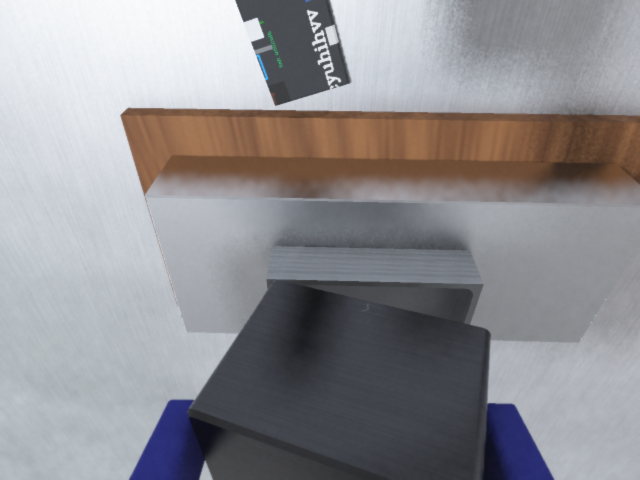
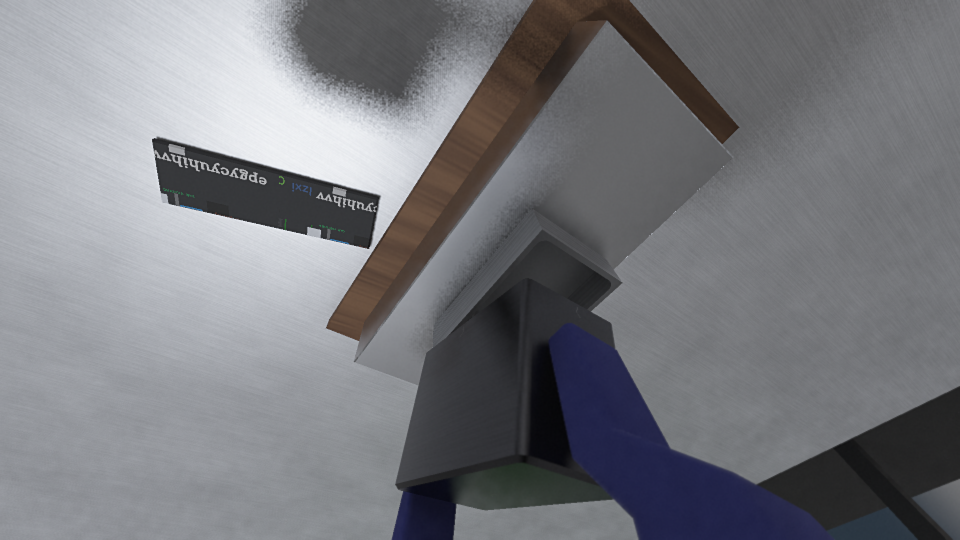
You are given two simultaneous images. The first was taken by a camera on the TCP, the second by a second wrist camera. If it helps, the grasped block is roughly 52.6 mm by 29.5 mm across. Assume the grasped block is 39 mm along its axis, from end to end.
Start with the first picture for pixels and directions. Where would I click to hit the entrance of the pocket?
(369, 324)

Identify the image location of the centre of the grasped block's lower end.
(371, 340)

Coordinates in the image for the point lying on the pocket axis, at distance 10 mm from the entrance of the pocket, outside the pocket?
(371, 353)

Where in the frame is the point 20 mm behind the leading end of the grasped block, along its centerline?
(348, 408)

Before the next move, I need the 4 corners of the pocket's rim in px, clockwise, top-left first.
(273, 283), (475, 288), (452, 359), (279, 354)

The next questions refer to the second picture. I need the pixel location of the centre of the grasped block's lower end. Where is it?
(508, 338)

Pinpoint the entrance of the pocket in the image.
(523, 319)

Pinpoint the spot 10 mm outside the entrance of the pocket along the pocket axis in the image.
(529, 341)

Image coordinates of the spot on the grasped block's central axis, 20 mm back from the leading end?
(503, 406)

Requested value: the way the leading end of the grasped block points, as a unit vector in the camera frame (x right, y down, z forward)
[0.11, -0.75, 0.65]

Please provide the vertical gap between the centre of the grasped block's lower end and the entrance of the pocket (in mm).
12

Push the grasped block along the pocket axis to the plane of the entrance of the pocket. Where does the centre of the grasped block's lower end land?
(502, 311)

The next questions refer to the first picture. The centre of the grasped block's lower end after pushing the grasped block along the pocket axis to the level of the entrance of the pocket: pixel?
(368, 305)

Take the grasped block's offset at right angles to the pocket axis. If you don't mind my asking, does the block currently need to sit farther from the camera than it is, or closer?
farther

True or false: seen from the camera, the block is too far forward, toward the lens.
True

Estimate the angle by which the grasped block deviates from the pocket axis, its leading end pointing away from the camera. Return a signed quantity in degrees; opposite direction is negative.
3

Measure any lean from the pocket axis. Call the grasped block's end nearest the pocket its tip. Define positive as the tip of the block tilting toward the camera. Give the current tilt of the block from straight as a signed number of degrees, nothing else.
-3

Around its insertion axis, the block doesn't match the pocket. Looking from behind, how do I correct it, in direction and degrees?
Clockwise by 2°

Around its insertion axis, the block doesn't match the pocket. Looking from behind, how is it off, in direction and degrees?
Counter-clockwise by 2°

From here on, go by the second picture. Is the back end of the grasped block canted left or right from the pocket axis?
left

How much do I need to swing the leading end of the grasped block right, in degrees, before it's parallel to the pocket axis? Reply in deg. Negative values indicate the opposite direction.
-14
